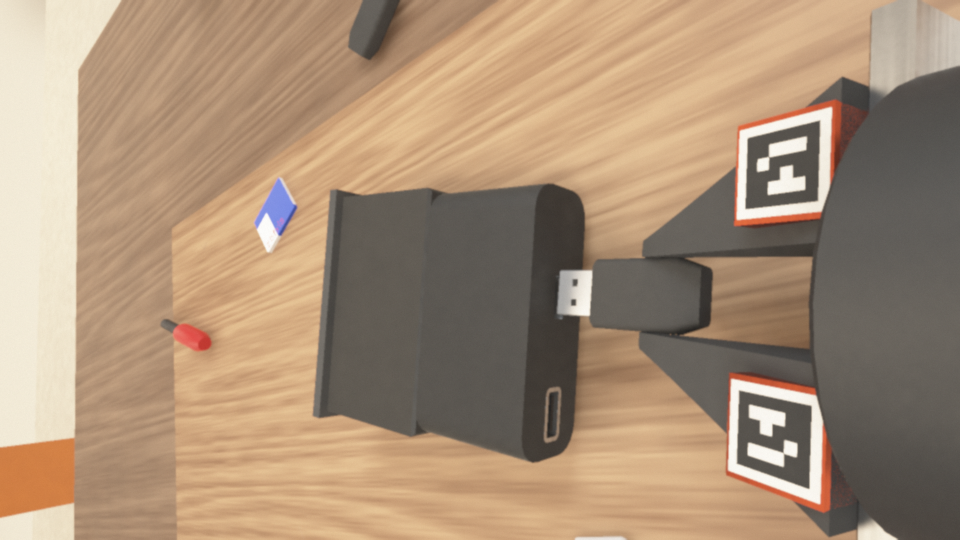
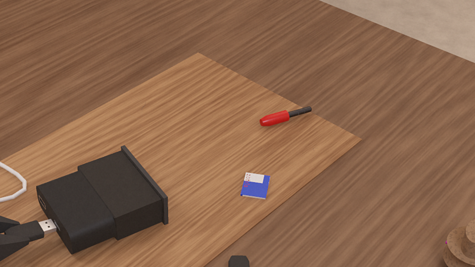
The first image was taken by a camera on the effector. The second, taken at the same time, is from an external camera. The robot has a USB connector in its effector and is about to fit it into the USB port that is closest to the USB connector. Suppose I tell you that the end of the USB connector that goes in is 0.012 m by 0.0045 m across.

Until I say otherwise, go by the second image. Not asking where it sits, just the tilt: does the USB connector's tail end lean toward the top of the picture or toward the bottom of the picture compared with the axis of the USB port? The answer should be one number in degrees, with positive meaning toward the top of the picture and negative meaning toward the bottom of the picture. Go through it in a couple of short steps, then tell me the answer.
Tip at (53, 224)
30 mm back along its center line: (19, 234)
If it were straight, that would be at (20, 238)
The difference has a component of 3.3 px toward the top of the picture
At about 1.19 px/mm, that's 3.3 / 1.19 = 2.8 mm
Its tail end leans asin(2.8 / 30) = 5° that way, so its tip points toward the bottom of the picture
Final answer: +5
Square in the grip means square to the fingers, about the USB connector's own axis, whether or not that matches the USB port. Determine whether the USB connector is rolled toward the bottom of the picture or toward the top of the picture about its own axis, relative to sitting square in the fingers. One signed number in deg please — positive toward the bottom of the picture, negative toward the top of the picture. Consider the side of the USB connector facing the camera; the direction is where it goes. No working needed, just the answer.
+4
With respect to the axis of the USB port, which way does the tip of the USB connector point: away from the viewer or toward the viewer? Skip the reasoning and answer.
Away
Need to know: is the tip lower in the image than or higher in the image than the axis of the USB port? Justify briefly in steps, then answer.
Tip at (53, 224), USB port at (57, 225)
Gap along the axis ≈ 3.2 mm
Pushed straight in, it lands at (57, 223)
Its miss has a component of 1.4 px toward the top of the picture
Scale that way ≈ 1.16 px/mm
Offset = 1.4 / 1.16 = 1.2 mm
Final answer: Higher
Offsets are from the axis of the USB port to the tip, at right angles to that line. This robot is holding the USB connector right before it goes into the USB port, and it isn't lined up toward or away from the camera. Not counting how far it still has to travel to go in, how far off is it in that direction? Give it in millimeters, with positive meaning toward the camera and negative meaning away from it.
+3.1 mm
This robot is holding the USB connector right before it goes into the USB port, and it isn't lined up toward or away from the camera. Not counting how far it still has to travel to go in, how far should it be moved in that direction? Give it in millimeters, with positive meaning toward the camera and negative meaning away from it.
-3.1 mm
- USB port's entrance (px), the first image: (559, 297)
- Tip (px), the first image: (563, 292)
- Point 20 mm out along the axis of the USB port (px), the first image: (624, 301)
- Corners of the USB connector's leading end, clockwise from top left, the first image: (559, 270), (570, 272), (567, 315), (556, 314)
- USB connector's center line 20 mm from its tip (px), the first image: (625, 294)
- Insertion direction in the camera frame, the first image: [-0.76, -0.02, 0.64]
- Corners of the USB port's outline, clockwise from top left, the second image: (53, 218), (59, 227), (60, 231), (54, 222)
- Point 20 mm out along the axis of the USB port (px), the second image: (34, 233)
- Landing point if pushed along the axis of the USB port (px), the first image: (553, 292)
